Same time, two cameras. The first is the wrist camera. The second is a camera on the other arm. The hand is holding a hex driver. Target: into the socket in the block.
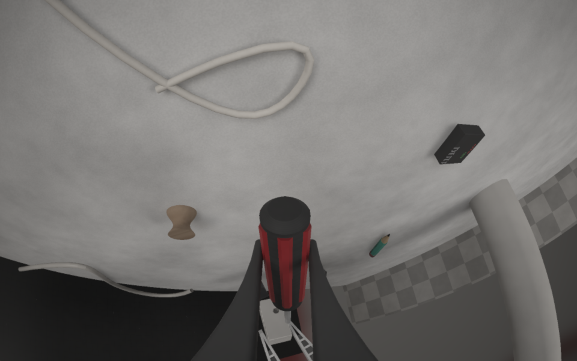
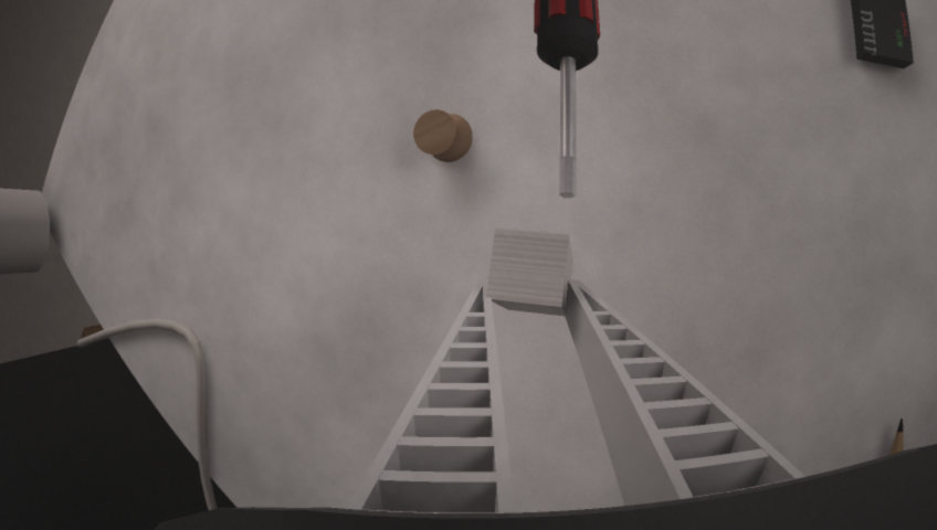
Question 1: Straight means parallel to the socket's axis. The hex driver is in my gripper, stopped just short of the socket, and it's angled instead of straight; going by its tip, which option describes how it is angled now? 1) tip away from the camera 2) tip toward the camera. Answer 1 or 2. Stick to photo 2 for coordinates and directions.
2
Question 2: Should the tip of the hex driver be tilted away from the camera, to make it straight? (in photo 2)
Yes
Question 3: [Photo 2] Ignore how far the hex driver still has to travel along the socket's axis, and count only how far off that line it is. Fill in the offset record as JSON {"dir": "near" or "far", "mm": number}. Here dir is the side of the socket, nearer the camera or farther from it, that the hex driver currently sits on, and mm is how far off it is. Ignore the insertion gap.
{"dir": "near", "mm": 14.0}
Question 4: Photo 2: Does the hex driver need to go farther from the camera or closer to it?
Farther from the camera, by 14.0 mm.
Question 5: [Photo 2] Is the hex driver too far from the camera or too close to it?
Too close to the camera, by 14.0 mm.
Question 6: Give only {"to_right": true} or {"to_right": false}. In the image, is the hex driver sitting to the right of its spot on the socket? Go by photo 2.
{"to_right": true}
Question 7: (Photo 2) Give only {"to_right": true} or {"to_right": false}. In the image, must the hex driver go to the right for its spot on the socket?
{"to_right": false}
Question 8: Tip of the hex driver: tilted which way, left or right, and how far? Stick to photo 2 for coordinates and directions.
3.9° to the right
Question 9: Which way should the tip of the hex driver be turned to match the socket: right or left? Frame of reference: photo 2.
Left
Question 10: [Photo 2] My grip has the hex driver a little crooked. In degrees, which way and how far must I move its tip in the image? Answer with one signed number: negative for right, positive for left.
3.9°
